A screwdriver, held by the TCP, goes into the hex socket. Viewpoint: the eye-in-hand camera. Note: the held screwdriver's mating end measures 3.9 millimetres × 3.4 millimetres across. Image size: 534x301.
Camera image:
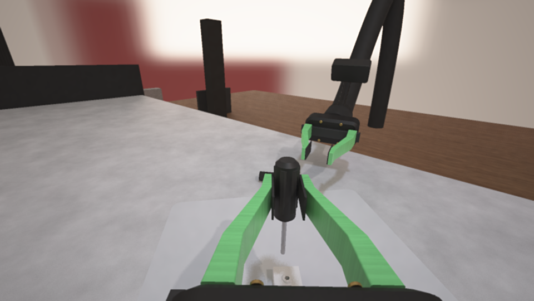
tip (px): (282, 253)
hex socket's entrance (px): (287, 277)
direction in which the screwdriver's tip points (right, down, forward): [-0.01, 0.93, 0.38]
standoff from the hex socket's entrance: 27.9 mm
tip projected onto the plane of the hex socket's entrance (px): (281, 276)
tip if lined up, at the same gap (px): (288, 254)
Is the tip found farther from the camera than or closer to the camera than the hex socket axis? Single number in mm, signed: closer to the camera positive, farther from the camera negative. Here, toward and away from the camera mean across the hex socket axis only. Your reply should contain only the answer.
-1.2
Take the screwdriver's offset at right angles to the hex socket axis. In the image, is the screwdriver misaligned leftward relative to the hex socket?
Yes
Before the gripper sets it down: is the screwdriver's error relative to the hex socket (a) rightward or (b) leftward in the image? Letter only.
b
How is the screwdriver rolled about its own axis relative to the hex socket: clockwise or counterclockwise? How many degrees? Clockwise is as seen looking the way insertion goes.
Can't tell exactly from this view: somewhere between 24 degrees clockwise and 36 degrees counterclockwise. A closer look or another angle would help.
